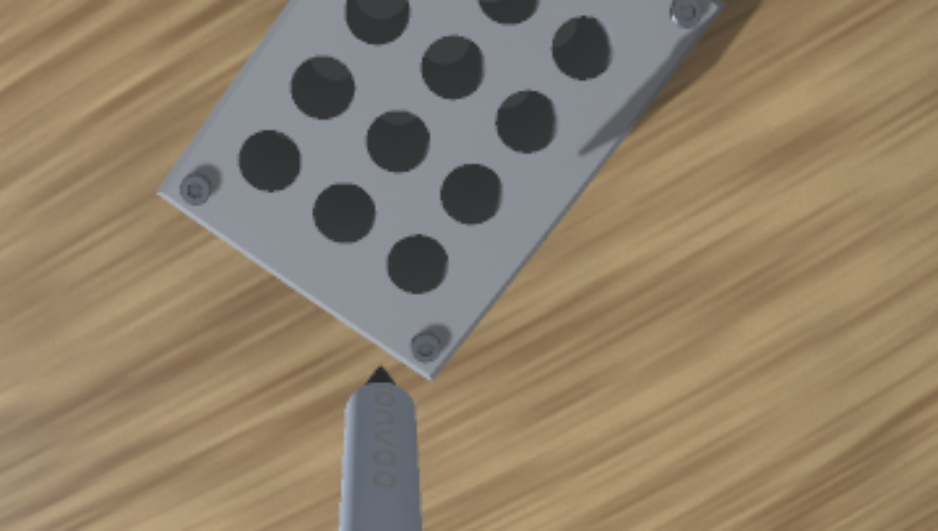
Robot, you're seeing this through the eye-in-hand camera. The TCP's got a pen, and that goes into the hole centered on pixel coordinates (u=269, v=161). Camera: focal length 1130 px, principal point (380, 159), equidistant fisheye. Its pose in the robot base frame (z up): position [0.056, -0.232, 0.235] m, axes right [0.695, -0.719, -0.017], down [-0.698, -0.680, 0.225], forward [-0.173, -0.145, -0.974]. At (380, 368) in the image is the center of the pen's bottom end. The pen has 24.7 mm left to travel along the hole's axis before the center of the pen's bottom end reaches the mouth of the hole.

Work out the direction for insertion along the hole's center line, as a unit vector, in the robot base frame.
[0.00, 0.00, -1.00]
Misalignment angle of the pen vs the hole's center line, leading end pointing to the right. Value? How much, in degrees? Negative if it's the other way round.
-2
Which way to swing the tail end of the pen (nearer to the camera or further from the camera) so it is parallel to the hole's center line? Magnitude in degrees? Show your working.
Leading end at (380, 368)
30 mm back along its center line: (380, 473)
If it were straight, that would be at (376, 458)
The difference has a component of 14.5 px further from the camera
At about 6.56 px/mm, that's 14.5 / 6.56 = 2.2 mm
Its tail end leans asin(2.2 / 30) = 4° that way, so its leading end points nearer to the camera
So: 4° nearer
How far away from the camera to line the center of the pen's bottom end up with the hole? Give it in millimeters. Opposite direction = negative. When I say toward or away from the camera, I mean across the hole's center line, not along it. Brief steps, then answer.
Leading end at (380, 368), hole at (269, 161)
Gap along the axis ≈ 24.7 mm
Pushed straight in, it lands at (382, 313)
Its miss has a component of 125.4 px further from the camera
Scale that way ≈ 5.47 px/mm
Offset = 125.4 / 5.47 = 22.9 mm
So: -22.9
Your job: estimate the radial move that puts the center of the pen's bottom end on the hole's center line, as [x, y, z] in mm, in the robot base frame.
[6.4, 33.2, 0.0]
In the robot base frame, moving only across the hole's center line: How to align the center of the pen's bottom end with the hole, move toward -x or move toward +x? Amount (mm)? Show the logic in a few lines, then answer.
Move to the right ≈ -24.8 mm, along [0.53, -0.85, 0.00]
Move further from the camera ≈ -22.9 mm, along [-0.85, -0.53, 0.00]
x: -24.8 × 0.53 + -22.9 × -0.85 = 6.3 mm
So: 6.3 mm +x
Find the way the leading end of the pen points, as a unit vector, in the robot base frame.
[0.05, 0.07, -1.00]
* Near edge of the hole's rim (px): (275, 130)
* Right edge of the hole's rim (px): (300, 167)
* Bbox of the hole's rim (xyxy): [238, 130, 301, 192]
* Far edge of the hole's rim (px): (263, 191)
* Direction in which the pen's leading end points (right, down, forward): [0.00, -0.30, 0.95]
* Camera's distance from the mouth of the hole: 19.4 cm
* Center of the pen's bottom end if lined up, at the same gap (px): (251, 198)
